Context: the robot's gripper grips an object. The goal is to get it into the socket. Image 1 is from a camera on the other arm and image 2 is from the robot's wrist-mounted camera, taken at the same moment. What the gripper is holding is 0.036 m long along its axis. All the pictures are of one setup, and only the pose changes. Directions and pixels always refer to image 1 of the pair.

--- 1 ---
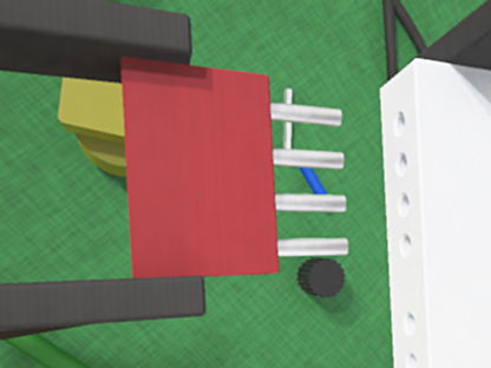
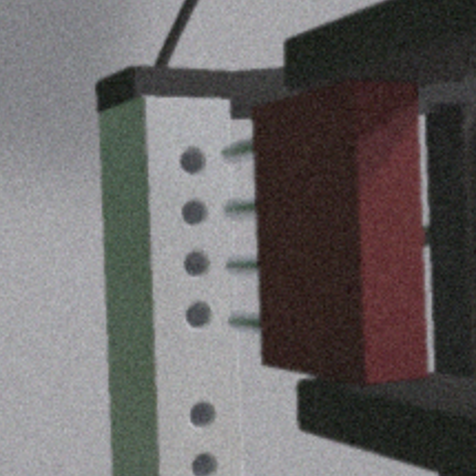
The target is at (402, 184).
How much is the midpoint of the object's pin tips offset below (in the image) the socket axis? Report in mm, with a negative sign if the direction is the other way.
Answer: 0

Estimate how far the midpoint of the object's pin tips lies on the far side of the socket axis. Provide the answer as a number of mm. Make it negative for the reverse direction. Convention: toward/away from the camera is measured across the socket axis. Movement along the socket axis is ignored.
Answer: 0
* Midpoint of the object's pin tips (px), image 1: (341, 182)

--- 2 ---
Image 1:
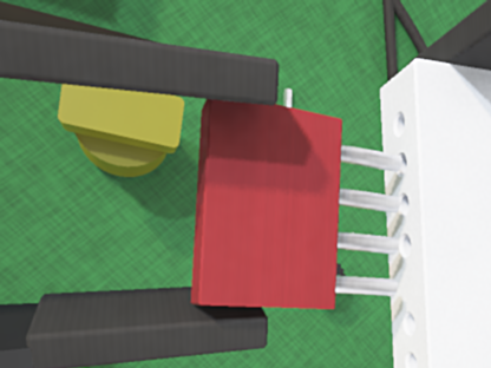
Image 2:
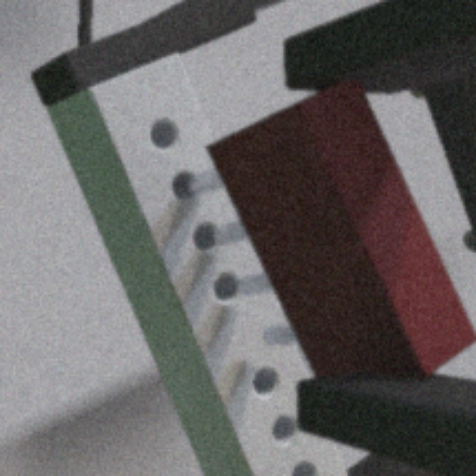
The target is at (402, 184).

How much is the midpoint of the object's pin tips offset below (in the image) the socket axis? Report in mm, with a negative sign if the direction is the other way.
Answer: 8

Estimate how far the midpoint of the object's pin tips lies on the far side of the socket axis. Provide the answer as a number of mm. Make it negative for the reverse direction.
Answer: -3
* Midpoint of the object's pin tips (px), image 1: (395, 225)

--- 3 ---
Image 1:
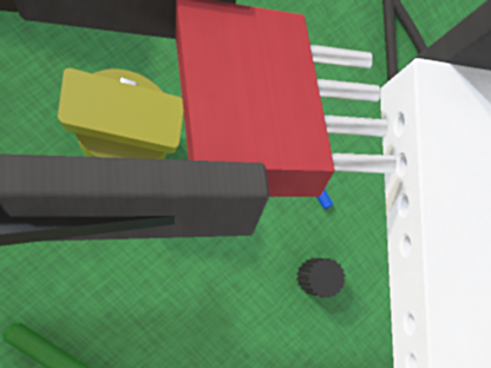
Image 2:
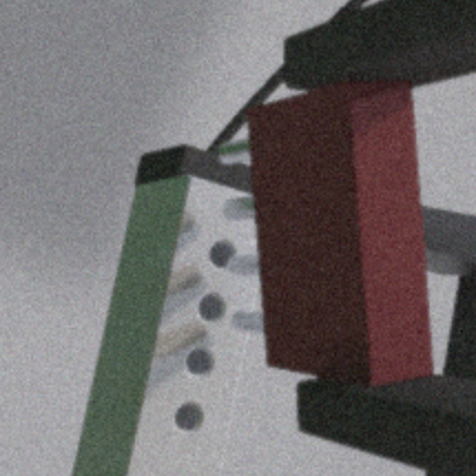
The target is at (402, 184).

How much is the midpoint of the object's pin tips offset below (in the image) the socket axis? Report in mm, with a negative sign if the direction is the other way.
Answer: -14

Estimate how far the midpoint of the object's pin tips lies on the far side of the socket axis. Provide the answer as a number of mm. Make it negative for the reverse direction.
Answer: 5
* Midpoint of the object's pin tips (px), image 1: (380, 111)

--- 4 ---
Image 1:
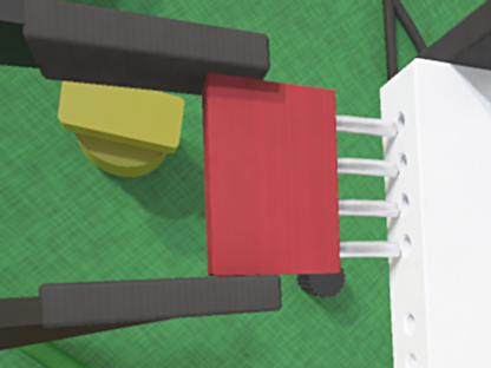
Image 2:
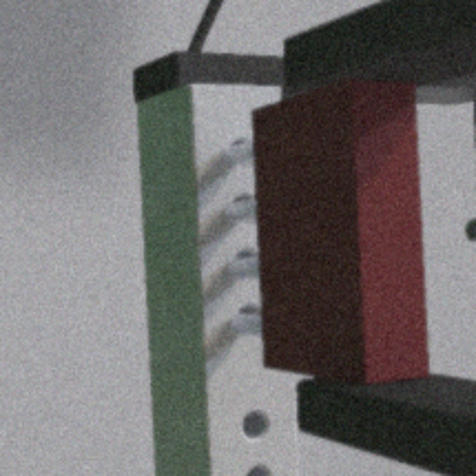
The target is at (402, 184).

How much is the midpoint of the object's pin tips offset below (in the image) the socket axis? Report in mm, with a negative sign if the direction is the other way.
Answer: 1

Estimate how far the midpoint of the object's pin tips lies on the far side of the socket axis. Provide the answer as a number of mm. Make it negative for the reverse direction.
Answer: 2
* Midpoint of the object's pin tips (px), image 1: (395, 189)
